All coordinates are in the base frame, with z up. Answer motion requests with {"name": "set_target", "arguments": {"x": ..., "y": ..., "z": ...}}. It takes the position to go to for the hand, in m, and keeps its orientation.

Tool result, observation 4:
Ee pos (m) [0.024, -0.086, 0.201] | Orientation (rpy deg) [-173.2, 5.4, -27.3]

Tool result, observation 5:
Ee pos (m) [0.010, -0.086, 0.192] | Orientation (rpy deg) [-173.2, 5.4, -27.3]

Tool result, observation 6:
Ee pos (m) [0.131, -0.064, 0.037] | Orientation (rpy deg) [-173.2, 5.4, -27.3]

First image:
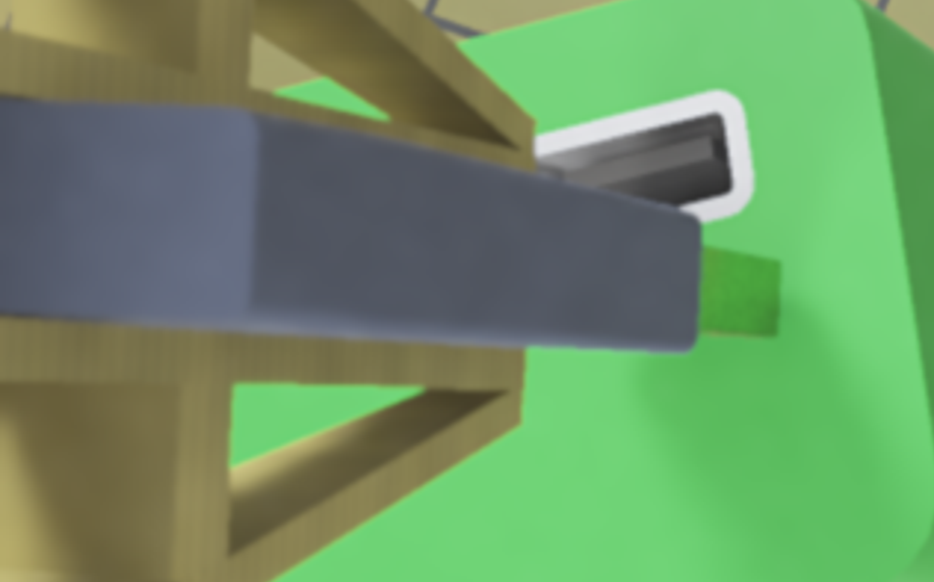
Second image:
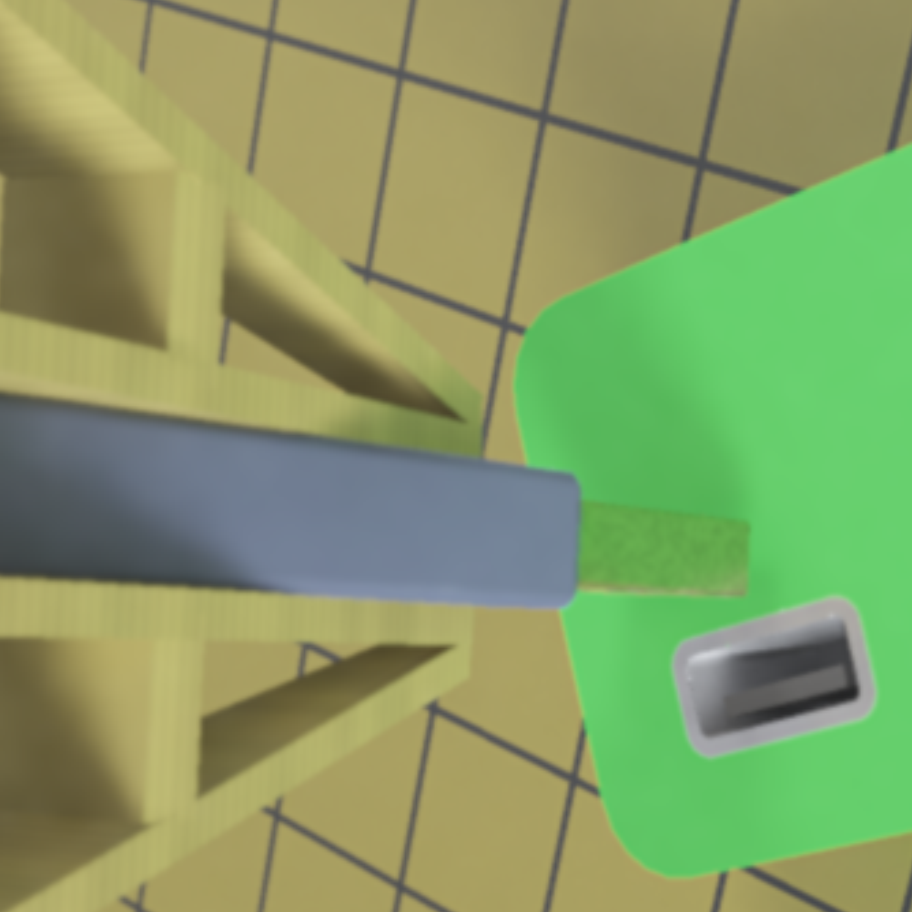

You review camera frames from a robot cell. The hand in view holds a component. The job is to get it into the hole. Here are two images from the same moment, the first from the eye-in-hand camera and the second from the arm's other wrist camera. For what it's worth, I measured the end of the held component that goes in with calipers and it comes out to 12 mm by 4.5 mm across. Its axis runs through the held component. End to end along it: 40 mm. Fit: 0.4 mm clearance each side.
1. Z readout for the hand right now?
0.037 m

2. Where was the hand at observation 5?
[0.010, -0.086, 0.192]

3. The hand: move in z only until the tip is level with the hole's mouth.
{"name": "set_target", "arguments": {"x": 0.131, "y": -0.064, "z": 0.035}}
